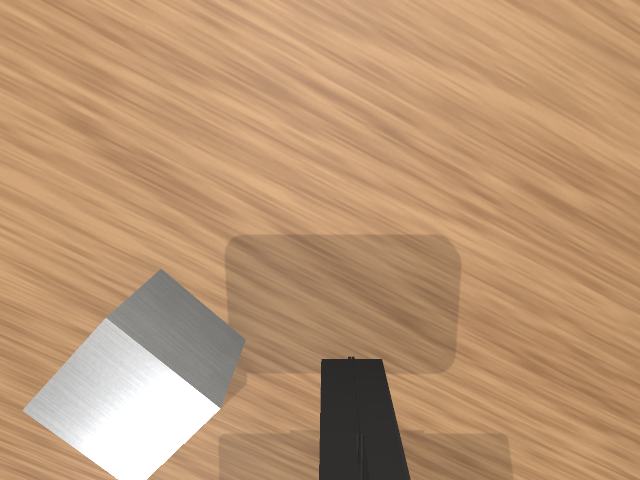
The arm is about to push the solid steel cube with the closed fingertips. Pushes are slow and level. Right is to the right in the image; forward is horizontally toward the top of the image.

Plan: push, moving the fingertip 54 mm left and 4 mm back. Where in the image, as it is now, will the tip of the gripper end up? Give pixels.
(165, 386)

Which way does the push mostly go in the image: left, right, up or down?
left

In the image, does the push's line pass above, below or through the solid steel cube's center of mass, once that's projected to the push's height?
Below it

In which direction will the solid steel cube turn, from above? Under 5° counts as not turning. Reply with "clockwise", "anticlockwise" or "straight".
clockwise

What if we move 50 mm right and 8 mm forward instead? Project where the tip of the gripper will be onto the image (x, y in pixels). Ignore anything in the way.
(526, 353)
